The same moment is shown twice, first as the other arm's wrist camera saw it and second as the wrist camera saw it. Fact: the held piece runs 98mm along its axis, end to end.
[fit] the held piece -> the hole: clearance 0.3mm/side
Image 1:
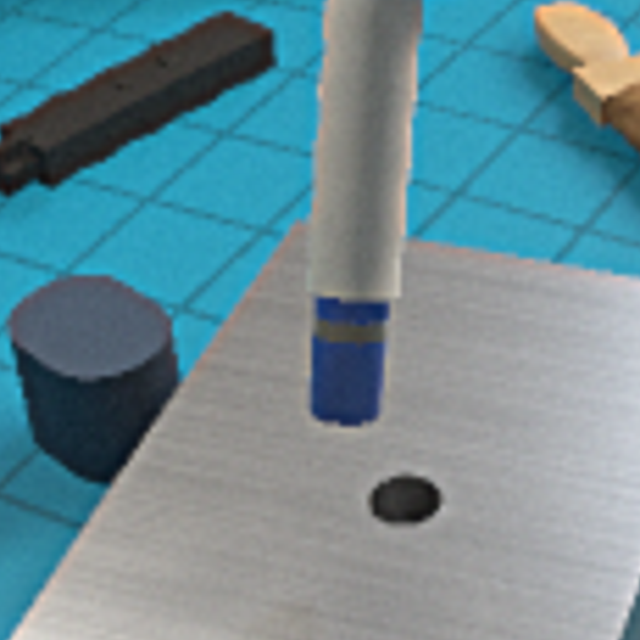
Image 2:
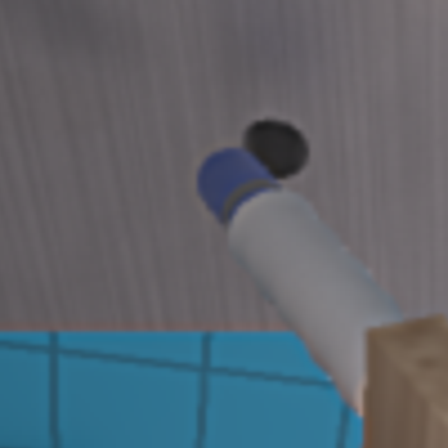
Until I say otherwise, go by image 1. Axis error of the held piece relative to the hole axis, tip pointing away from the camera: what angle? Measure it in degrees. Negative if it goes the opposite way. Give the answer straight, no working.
-26
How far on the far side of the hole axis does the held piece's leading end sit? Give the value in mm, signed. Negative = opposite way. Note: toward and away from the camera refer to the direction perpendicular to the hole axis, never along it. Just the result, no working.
-1.7
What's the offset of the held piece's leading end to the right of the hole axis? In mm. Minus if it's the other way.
-6.2
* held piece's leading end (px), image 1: (344, 417)
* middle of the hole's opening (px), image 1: (405, 500)
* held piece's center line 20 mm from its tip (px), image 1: (356, 237)
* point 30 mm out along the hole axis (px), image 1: (392, 290)
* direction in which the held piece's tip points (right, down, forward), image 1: [-0.09, 0.93, 0.37]
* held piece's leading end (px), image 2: (226, 176)
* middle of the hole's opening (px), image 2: (274, 149)
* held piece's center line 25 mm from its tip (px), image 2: (312, 279)
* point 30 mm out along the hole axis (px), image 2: (255, 287)
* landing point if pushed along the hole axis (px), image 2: (237, 113)
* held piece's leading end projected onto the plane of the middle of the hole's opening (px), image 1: (352, 514)
